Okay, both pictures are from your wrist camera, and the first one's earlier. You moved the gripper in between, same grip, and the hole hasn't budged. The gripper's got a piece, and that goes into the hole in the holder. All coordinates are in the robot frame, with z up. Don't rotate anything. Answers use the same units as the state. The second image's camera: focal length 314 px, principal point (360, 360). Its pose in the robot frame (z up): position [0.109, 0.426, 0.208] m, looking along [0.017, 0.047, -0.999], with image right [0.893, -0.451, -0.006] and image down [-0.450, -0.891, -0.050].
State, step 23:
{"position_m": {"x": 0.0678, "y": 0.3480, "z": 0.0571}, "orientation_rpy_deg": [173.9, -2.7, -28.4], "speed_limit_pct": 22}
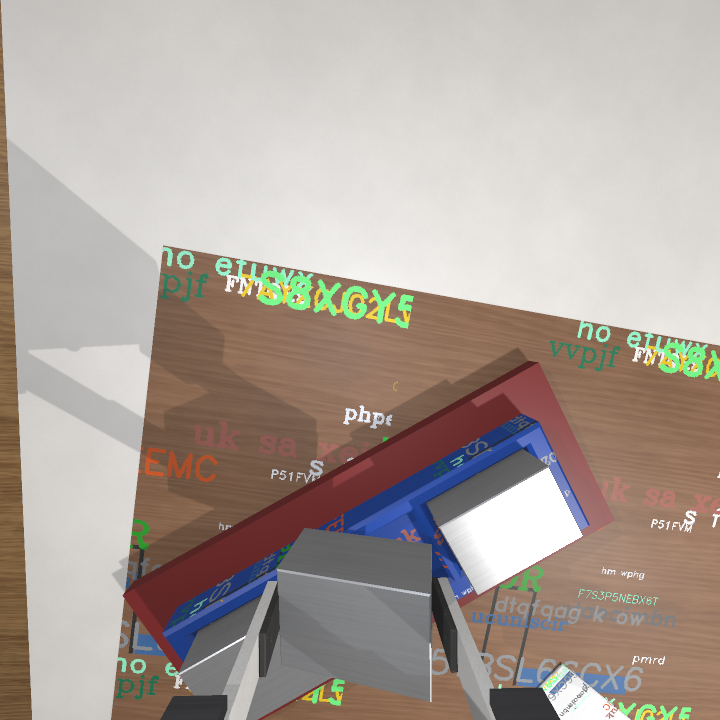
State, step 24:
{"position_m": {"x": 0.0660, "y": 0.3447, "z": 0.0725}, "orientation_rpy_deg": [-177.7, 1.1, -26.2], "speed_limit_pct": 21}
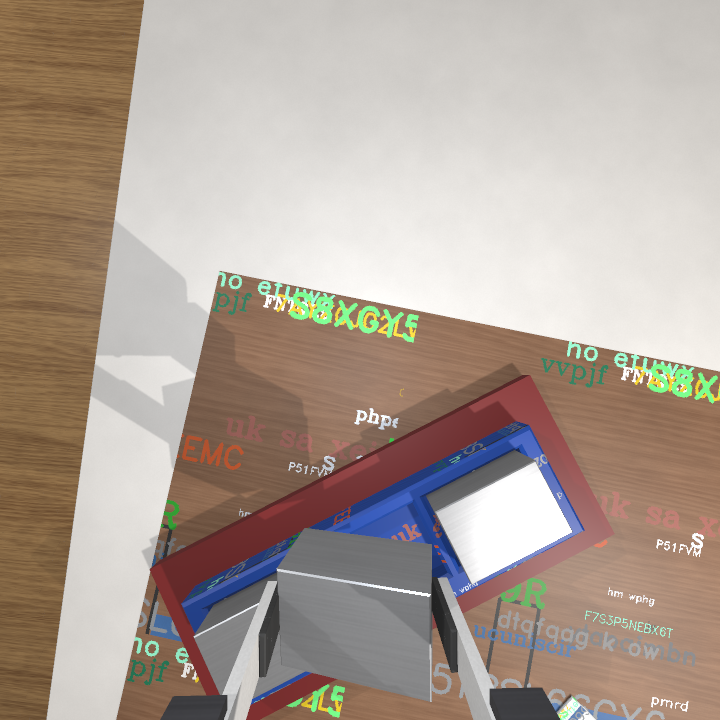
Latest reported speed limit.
21%
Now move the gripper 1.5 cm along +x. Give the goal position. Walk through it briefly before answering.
Now at {"x": 0.0660, "y": 0.3447, "z": 0.0725}
Move by {"x": 0.0150, "y": 0.0000, "z": 0.0000}
x: 0.0660 + 0.0150 = 0.0810
y: 0.3447 + 0.0000 = 0.3447
z: 0.0725 + 0.0000 = 0.0725
=> {"x": 0.0810, "y": 0.3447, "z": 0.0725}
